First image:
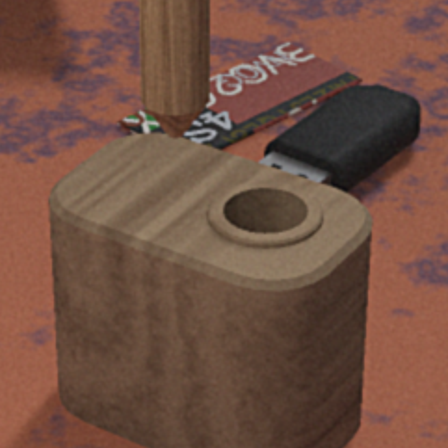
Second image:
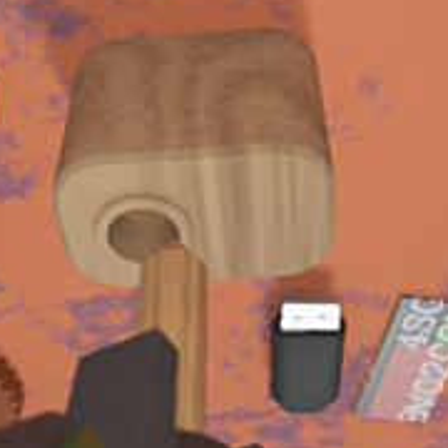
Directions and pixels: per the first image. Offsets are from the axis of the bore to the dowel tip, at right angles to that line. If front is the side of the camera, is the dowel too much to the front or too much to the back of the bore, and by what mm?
Too much to the front, 7 mm.
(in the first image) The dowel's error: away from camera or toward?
Toward the camera.
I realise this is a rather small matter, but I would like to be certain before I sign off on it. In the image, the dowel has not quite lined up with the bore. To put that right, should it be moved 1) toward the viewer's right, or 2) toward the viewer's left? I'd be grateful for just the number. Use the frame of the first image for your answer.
1
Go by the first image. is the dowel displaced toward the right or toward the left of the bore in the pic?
toward the left
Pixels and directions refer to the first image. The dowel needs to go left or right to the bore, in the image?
Right
